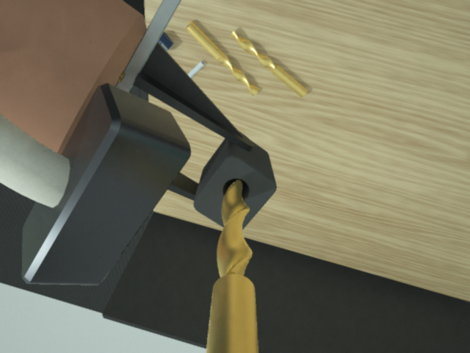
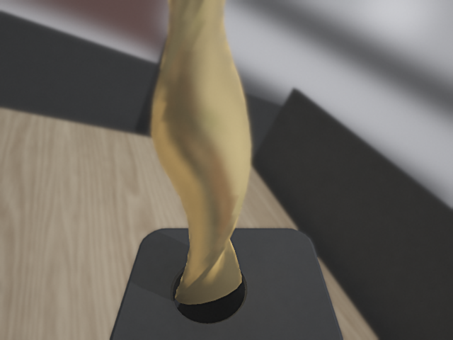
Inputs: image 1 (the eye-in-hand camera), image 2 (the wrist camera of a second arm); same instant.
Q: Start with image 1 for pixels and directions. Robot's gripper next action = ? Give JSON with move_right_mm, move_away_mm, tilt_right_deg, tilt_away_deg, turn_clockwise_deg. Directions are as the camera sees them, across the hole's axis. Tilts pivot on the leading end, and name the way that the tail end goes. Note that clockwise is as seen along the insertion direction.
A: {"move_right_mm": 0.0, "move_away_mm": -0.1, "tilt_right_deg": 0, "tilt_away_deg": 0, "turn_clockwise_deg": 0}
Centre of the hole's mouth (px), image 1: (236, 190)
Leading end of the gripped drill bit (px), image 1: (236, 191)
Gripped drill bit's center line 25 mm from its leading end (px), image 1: (235, 217)
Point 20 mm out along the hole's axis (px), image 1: (235, 211)
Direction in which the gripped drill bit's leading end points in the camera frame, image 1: [0.01, -0.39, 0.92]
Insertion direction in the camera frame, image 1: [0.01, -0.39, 0.92]
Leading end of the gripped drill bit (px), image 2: (209, 287)
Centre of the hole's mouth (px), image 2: (209, 287)
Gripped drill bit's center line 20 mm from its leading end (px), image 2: (205, 194)
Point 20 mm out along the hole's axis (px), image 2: (204, 195)
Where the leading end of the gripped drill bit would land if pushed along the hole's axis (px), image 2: (209, 287)
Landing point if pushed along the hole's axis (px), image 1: (236, 191)
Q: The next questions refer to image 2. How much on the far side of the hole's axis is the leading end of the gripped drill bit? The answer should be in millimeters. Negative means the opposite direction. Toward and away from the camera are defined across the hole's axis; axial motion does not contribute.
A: 0
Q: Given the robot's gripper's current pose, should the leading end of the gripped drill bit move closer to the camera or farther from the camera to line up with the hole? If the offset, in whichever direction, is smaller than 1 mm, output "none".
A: none
